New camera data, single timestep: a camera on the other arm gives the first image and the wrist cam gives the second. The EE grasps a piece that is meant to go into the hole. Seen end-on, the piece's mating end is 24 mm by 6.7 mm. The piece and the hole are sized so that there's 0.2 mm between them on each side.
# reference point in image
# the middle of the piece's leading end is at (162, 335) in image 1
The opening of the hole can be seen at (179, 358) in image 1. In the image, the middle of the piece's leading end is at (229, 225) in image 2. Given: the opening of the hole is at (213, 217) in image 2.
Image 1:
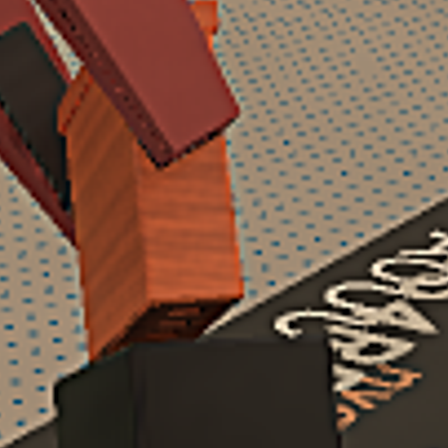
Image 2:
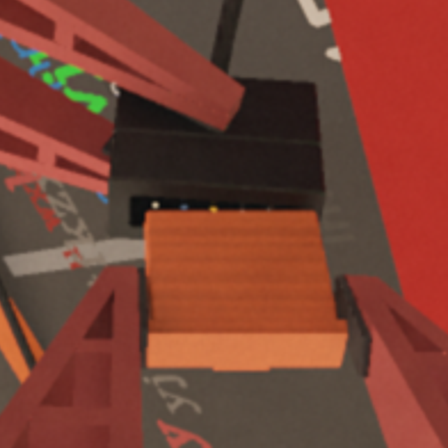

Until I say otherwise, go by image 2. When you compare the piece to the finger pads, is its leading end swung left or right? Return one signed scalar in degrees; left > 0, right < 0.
3

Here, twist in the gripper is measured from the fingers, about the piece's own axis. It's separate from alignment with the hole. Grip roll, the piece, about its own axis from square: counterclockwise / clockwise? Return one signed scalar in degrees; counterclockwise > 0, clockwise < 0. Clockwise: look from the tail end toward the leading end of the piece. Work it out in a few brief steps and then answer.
Across its leading end, its midline runs from (145, 225) to (313, 226)
Square in the fingers, that would run from (145, 225) to (313, 226)
So it's rolled about 0°
So: 0

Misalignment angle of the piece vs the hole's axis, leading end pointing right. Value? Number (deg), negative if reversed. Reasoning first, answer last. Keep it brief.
Leading end at (229, 225)
20 mm back along its center line: (244, 343)
If it were straight, that would be at (229, 344)
The difference has a component of 14.7 px right
At about 7.81 px/mm, that's 14.7 / 7.81 = 1.9 mm
Its tail end leans asin(1.9 / 20) = 5° that way, so its leading end points left
So: -5

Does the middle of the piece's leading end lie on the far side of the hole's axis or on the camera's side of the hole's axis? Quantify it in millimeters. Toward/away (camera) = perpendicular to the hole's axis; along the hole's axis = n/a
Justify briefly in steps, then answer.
Image 2: leading end at (229, 225), hole at (213, 217)
Image 1: leading end at (162, 335), hole at (179, 358)
Let g be the gap along the axis, d the offset away from image 2's camera, and s the offset to the right in image 2
s ≈ 2.3 mm
In image 2 it looks 1.2 mm out along the axis: 0.75 g + 0.66 d - 0.01 s = 1.2
In image 1 it looks -1.1 mm across the axis (right is positive): 0.95 d - 0.3 s = -1.1
Solving: g = 2.0 mm, d = -0.4 mm
So: 0.4 mm to the camera's side
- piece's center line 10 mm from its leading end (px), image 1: (146, 201)
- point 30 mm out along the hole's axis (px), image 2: (210, 400)
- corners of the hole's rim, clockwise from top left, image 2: (129, 194), (301, 207), (294, 239), (128, 226)
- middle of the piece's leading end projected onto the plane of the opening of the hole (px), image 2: (229, 215)
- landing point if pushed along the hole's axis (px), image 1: (164, 362)

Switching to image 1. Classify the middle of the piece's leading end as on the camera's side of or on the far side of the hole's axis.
far side

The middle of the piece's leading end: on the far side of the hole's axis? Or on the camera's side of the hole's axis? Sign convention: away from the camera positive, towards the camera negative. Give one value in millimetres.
2.1
